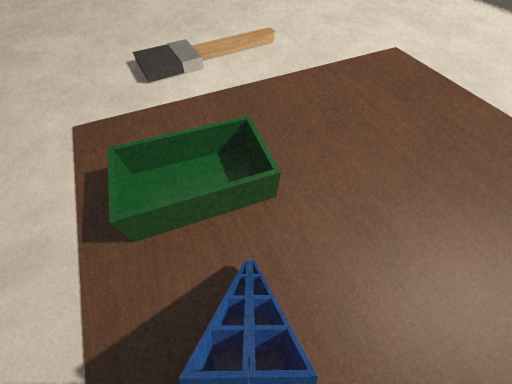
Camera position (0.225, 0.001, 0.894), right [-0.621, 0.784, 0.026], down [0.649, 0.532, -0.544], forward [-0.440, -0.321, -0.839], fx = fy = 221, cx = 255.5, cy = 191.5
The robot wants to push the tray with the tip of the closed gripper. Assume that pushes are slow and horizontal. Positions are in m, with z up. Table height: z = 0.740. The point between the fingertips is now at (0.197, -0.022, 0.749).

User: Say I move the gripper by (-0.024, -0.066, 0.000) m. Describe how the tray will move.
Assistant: It slides along with almost no turn.
